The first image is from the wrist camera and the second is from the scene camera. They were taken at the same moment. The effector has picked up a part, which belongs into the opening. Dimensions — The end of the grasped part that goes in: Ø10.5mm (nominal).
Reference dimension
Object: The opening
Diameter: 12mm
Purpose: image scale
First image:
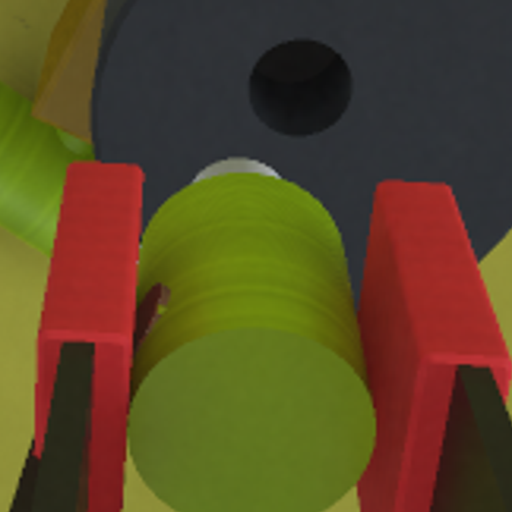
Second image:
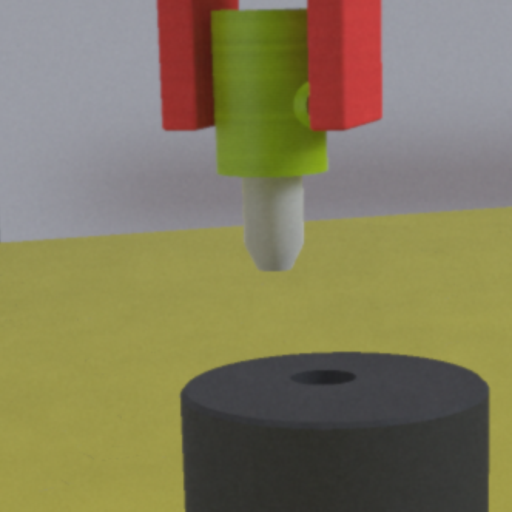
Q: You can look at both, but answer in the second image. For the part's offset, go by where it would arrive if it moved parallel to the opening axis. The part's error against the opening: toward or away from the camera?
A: Toward
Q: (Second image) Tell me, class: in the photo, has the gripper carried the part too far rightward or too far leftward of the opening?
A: It has carried it too far leftward.
